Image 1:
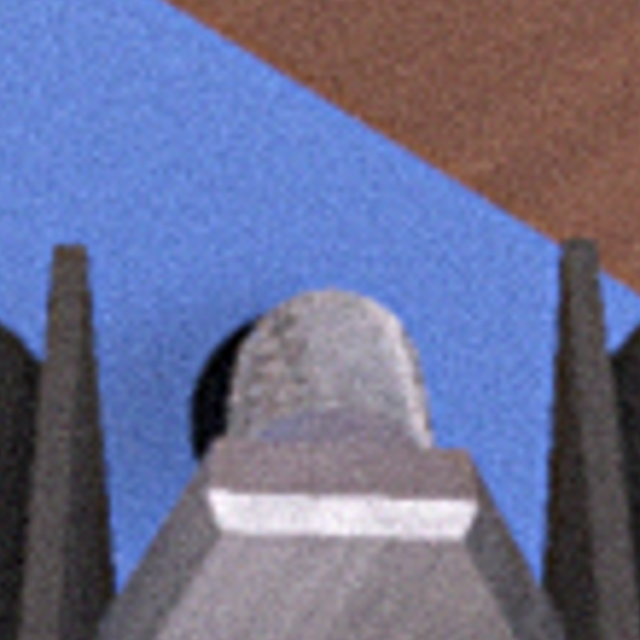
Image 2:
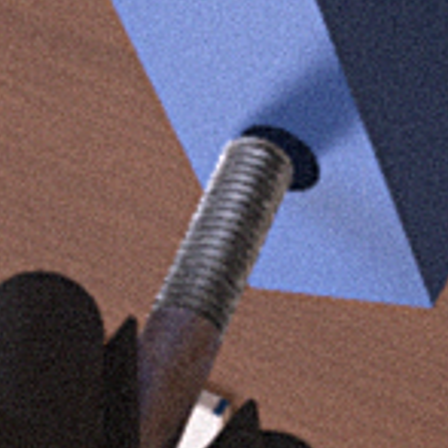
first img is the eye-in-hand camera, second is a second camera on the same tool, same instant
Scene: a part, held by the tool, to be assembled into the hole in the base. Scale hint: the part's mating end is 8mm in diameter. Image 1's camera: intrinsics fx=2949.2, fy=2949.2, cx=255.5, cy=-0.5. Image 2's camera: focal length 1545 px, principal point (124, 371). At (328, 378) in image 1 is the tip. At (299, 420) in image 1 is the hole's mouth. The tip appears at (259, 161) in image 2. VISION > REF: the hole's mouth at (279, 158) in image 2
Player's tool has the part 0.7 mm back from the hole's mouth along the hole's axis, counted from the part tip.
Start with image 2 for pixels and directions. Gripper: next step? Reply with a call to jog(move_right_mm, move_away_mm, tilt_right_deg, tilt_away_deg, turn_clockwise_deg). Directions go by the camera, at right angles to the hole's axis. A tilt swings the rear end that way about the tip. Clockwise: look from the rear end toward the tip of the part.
jog(1.6, -1.5, -7, 4, 0)
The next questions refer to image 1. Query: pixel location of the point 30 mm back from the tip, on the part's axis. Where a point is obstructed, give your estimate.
(332, 564)
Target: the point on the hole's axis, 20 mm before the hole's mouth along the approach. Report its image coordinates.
(355, 483)
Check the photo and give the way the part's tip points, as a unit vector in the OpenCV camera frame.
[0.02, -0.07, 1.00]
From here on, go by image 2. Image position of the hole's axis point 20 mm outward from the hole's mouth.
(191, 294)
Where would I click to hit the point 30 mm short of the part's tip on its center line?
(162, 382)
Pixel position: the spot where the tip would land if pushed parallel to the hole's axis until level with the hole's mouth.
(261, 157)
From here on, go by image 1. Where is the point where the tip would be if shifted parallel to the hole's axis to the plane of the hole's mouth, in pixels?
(327, 377)
